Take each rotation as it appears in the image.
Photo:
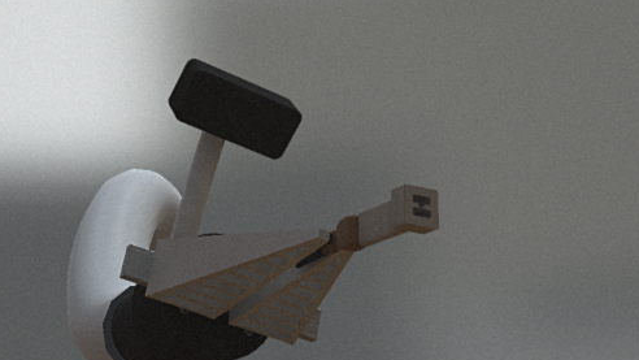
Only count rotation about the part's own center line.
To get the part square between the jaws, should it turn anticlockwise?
no
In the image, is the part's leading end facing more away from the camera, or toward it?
toward
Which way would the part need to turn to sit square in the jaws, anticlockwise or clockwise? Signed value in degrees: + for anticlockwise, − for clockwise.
-11
